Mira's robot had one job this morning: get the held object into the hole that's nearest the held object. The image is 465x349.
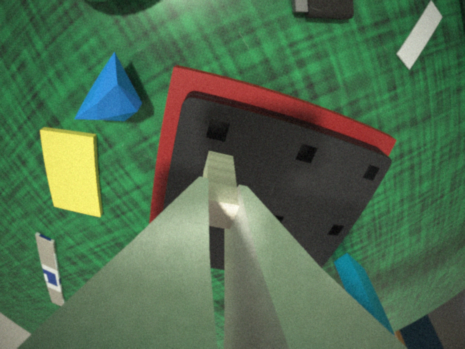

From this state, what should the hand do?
It's lined up and straight, so slide it straight in.
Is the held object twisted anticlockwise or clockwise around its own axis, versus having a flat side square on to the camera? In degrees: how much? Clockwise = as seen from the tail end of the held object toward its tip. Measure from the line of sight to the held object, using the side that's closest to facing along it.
Clockwise, 15°
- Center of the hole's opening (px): (217, 131)
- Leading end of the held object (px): (218, 164)
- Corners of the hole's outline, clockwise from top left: (210, 119), (230, 124), (224, 142), (205, 137)
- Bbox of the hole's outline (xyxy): [205, 119, 230, 142]
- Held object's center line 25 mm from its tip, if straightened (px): (218, 205)
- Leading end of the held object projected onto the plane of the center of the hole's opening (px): (217, 131)
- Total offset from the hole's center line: 0 mm
